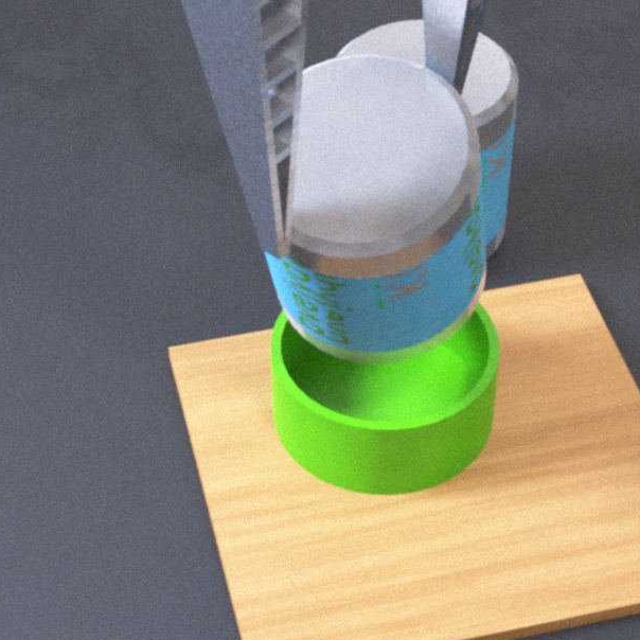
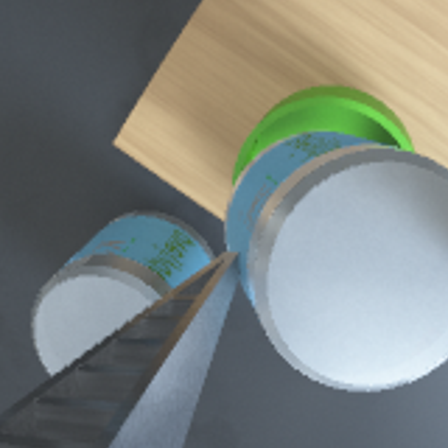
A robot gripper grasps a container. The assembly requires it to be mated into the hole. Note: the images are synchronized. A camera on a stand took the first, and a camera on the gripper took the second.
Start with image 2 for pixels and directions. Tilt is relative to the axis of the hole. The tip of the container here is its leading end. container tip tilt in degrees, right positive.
-16
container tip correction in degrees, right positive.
16
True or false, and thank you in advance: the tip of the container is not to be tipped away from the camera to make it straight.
True
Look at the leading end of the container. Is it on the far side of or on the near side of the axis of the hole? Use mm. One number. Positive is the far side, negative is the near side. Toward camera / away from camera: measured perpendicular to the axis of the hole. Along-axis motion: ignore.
2.6
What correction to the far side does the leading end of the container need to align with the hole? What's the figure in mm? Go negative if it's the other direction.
-2.6
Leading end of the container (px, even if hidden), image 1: [381, 272]
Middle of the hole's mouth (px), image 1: [384, 344]
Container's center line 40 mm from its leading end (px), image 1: [363, 173]
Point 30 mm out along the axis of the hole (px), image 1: [387, 242]
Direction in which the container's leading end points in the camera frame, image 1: [0.13, 0.40, 0.91]
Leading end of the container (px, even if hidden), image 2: [316, 223]
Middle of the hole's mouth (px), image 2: [326, 191]
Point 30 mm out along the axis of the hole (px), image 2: [317, 229]
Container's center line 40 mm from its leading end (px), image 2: [367, 265]
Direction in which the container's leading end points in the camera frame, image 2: [-0.31, -0.14, 0.94]
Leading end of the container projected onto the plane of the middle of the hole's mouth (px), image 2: [322, 199]
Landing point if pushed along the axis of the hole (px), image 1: [379, 336]
